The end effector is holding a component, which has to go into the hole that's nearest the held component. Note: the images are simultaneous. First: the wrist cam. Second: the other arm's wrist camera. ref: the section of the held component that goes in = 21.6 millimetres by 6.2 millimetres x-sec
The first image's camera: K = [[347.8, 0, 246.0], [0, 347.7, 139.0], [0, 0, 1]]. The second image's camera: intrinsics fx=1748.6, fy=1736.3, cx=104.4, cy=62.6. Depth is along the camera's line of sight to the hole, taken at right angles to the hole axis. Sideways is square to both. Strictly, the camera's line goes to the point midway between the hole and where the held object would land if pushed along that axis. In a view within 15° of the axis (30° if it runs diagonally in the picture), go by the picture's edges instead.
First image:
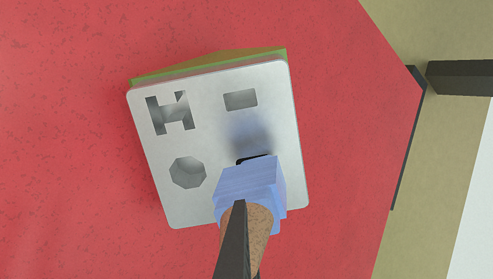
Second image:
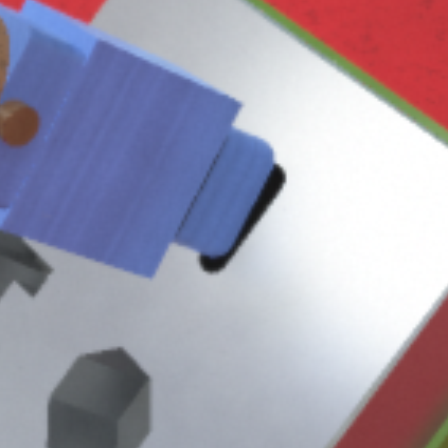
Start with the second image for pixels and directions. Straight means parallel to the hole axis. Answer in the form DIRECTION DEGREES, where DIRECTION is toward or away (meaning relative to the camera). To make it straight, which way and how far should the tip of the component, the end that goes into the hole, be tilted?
away 3
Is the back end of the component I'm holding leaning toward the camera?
No.
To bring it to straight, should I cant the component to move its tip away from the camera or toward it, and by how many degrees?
Tip away from the camera, 3°
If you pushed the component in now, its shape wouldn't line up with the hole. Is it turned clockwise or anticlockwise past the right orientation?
It's turned anticlockwise past it.
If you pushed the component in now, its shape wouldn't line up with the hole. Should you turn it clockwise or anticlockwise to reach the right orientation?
Turn it clockwise.
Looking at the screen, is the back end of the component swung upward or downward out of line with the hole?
downward
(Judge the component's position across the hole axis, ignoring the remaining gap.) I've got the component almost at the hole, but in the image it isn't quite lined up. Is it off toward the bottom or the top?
top
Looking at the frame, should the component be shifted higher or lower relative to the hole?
Lower
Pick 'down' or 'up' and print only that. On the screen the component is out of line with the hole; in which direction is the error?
up
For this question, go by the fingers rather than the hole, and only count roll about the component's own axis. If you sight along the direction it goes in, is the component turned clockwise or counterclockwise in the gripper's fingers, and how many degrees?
Counterclockwise, 7 degrees
